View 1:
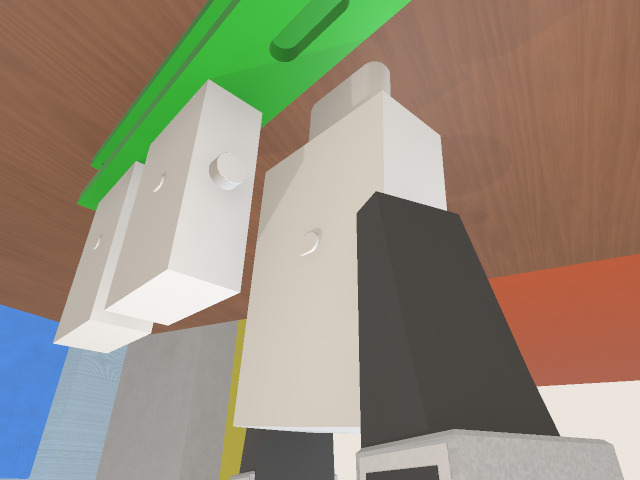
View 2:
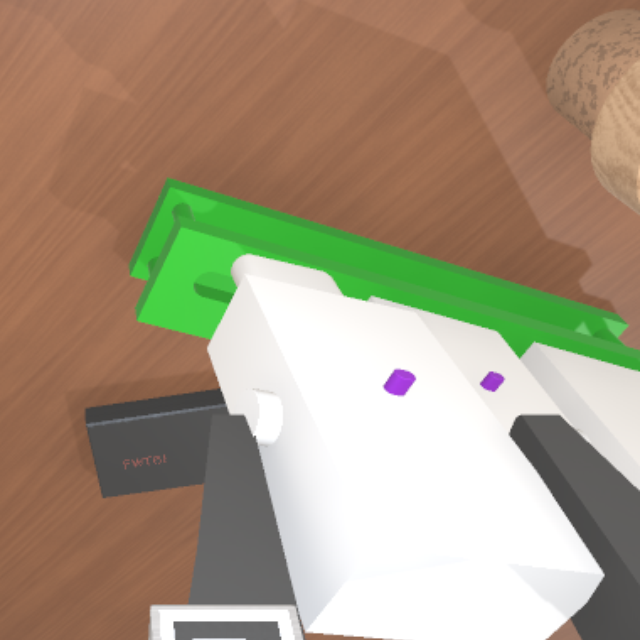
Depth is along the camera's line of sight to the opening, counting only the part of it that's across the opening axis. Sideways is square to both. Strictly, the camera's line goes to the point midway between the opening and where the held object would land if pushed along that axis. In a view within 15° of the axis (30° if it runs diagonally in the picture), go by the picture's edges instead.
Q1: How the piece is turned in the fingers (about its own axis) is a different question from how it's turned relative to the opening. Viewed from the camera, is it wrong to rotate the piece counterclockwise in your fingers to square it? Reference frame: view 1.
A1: No
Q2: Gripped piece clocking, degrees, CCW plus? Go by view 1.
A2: -18°
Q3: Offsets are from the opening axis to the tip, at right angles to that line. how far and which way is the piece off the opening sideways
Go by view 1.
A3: 10 mm right
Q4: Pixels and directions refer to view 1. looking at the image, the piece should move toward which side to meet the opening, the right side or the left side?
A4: the left side
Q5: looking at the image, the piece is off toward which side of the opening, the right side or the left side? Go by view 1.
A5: the right side
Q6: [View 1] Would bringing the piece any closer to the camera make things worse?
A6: No
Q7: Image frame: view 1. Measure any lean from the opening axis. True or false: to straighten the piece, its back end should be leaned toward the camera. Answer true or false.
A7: true
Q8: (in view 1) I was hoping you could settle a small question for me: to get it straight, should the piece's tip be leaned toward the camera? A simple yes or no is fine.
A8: No
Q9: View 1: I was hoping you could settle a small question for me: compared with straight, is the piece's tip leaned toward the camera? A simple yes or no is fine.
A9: Yes
